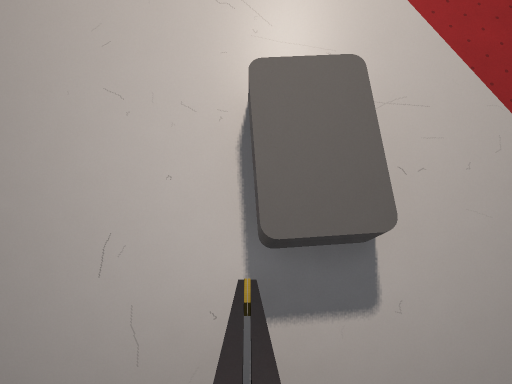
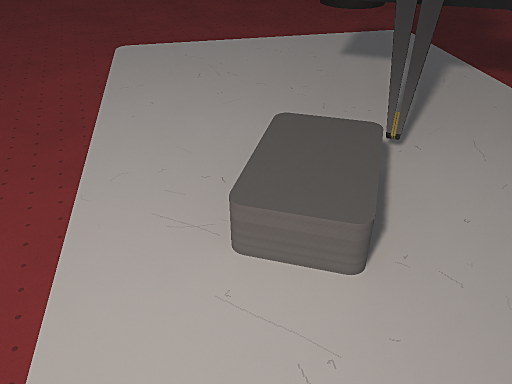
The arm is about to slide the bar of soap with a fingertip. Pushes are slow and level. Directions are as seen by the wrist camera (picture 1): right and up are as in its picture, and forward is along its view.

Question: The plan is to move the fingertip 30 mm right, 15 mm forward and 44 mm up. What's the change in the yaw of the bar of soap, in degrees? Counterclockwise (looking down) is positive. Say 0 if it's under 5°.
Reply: 7
